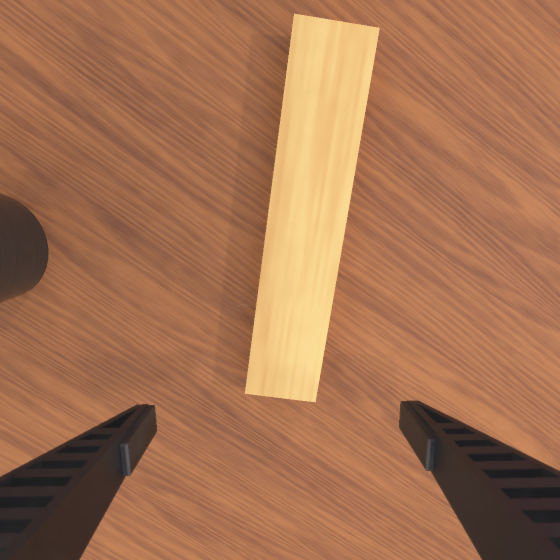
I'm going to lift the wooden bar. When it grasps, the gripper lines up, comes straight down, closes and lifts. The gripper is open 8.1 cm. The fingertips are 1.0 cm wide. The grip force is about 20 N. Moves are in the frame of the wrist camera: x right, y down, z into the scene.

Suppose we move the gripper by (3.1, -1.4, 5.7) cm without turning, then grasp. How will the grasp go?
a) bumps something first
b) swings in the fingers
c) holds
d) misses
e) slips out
a

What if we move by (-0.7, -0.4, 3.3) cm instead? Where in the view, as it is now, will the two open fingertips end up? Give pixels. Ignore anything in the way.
(171, 373) and (353, 370)

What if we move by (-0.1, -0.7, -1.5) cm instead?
(131, 417) and (418, 413)
